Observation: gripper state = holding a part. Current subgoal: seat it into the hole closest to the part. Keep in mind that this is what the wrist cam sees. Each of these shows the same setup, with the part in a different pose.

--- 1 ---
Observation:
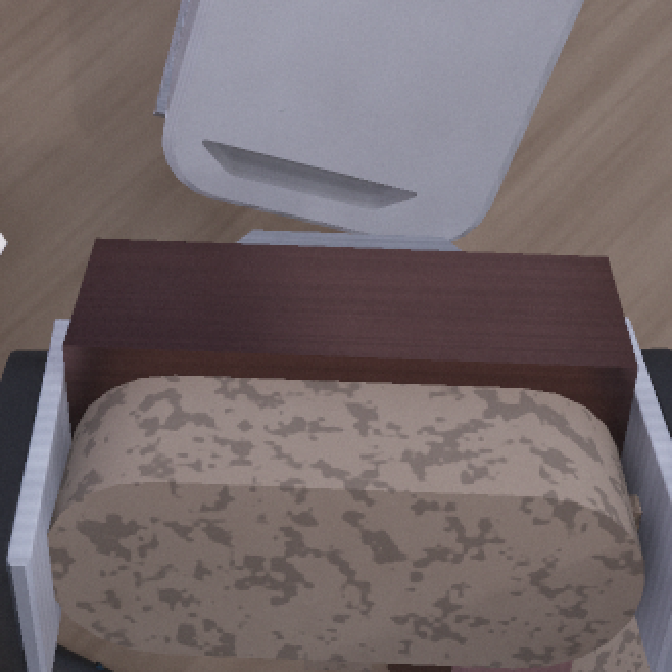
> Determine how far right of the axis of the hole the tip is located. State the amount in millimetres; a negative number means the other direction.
+5.3

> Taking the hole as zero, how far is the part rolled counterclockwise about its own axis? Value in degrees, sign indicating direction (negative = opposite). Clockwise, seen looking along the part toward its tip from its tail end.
+16

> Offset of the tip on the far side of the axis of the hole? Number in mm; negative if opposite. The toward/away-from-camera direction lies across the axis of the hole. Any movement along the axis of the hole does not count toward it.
-6.2
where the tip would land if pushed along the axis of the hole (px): [339, 142]
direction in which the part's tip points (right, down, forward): [0.03, -0.51, 0.86]

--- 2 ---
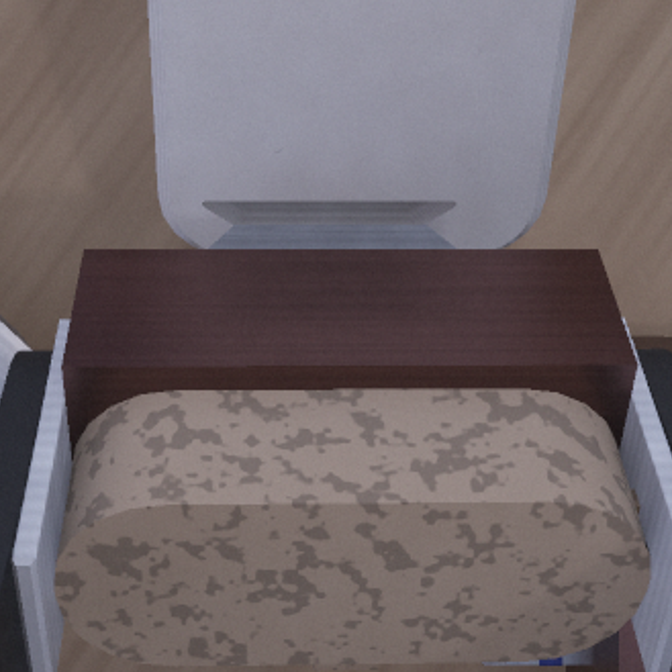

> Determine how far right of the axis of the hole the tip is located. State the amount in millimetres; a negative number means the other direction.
0.0

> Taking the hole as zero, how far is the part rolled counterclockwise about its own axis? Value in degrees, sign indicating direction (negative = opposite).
0

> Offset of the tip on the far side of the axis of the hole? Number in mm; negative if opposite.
0.0
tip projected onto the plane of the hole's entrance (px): [329, 216]
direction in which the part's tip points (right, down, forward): [-0.03, -0.55, 0.83]

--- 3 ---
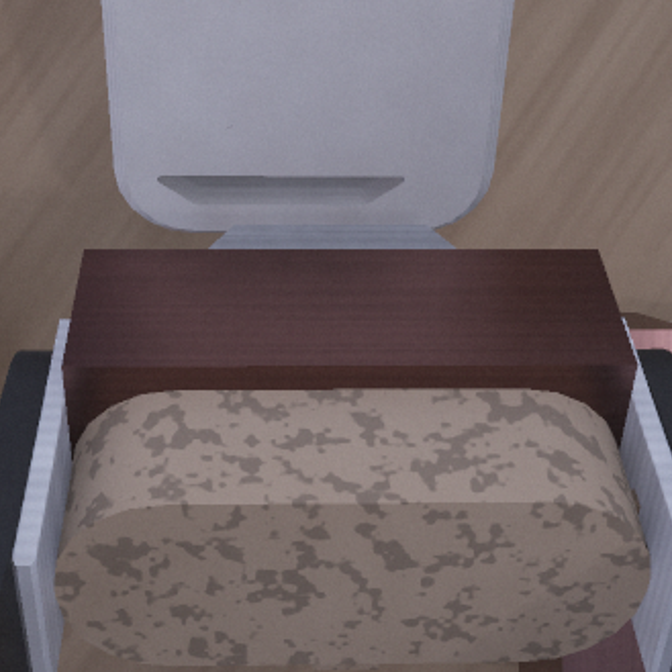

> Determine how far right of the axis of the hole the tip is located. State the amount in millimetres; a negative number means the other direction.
+6.5

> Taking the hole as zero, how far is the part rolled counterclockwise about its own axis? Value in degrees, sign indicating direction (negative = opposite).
0

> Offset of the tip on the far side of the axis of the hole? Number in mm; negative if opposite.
+0.4
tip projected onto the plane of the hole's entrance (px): [327, 191]
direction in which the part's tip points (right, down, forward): [-0.03, -0.55, 0.83]

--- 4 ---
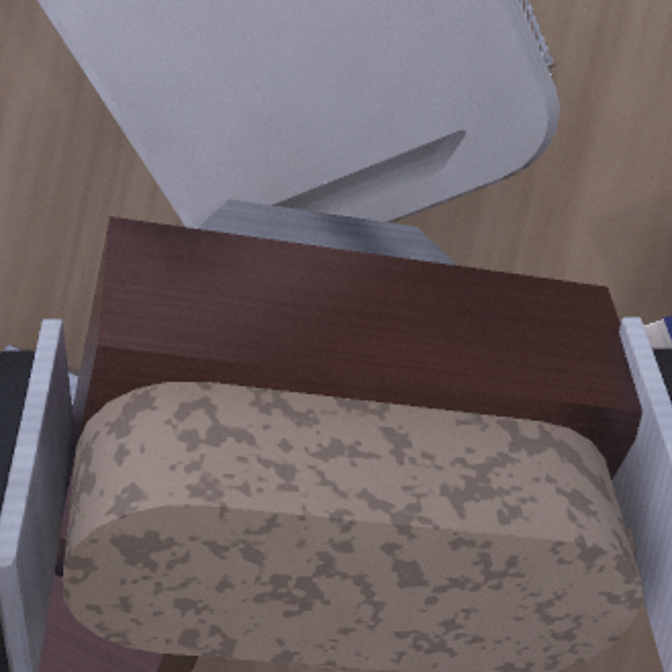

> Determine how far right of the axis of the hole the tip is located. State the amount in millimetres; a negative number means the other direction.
-4.2

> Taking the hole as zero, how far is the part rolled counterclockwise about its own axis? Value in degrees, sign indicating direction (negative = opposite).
-38

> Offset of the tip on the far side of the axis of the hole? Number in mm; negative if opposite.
+2.8
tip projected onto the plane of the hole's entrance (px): [320, 209]
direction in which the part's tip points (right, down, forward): [-0.06, -0.61, 0.79]

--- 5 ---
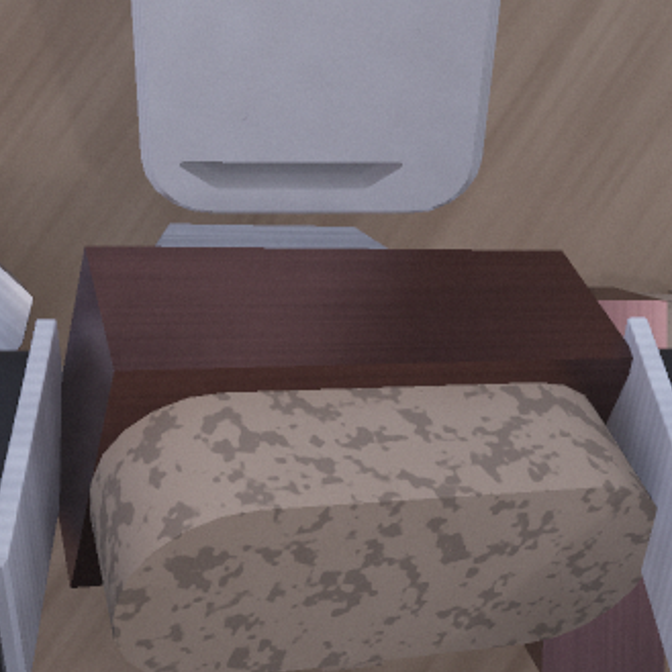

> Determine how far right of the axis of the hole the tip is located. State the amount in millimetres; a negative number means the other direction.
-4.3

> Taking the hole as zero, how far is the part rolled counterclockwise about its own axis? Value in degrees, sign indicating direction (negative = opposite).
-12

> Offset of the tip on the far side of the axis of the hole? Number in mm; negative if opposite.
-10.6
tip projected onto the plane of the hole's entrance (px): [262, 118]
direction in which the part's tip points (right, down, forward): [-0.28, -0.55, 0.78]
